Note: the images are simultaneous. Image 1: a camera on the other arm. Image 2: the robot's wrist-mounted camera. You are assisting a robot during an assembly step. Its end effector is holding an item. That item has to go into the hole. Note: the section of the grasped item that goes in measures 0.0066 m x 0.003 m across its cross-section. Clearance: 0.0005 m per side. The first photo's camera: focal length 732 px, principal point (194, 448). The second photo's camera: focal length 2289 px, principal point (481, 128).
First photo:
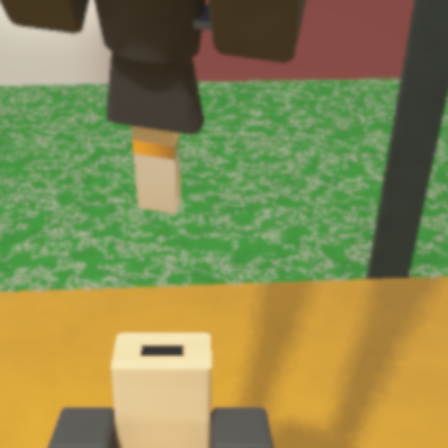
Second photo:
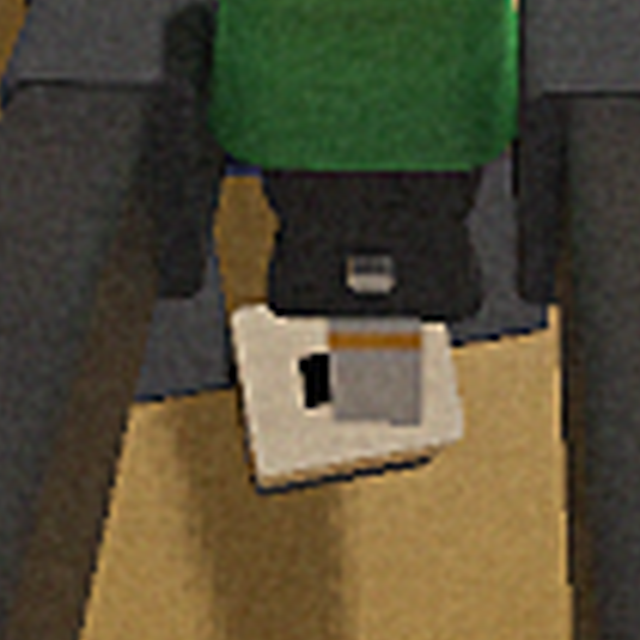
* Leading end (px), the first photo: (159, 205)
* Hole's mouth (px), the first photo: (162, 350)
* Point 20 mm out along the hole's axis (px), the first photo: (159, 245)
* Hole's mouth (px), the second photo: (348, 374)
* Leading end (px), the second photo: (378, 407)
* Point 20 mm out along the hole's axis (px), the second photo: (361, 347)
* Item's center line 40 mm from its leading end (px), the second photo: (366, 79)
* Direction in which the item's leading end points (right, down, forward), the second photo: [-0.02, 0.59, 0.81]
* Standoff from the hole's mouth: 25.2 mm
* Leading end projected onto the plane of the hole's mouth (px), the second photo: (360, 434)
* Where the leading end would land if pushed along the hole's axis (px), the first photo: (163, 338)
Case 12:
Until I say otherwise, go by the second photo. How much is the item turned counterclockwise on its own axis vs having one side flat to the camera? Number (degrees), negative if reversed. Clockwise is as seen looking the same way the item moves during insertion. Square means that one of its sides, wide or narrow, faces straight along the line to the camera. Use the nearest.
-4
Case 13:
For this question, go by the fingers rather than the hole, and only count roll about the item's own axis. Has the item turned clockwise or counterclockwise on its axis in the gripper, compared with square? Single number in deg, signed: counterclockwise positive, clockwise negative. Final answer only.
0
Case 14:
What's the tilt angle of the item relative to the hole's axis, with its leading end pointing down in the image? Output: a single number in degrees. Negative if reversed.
+24
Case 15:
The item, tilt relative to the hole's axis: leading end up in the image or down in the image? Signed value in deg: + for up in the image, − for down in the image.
-24
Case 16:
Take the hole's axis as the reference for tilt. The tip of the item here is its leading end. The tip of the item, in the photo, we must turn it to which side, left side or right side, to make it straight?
left
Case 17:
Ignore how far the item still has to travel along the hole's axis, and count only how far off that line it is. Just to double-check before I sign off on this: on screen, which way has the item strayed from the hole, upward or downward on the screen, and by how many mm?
Downward, 5.1 mm
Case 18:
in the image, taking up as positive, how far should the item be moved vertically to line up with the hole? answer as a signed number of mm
+5.1 mm
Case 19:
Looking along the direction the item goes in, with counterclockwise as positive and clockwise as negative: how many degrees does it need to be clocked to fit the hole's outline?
13°
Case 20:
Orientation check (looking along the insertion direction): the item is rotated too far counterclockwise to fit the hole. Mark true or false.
False
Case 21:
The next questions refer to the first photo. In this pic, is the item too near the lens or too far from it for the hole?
Too far
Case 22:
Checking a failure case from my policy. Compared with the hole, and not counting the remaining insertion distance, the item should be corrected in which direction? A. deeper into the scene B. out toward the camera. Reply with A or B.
B
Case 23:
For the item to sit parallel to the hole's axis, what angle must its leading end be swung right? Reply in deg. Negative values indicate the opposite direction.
-1
